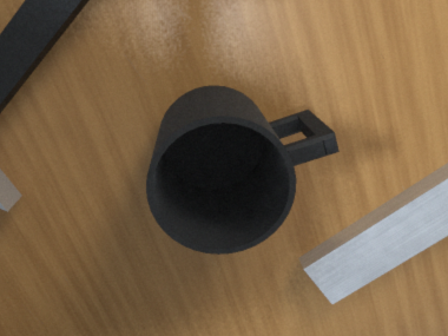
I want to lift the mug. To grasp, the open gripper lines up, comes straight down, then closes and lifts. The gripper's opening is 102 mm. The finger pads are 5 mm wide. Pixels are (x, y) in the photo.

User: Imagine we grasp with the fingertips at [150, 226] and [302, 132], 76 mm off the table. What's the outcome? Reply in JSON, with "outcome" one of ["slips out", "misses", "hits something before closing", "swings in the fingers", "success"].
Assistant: {"outcome": "success"}
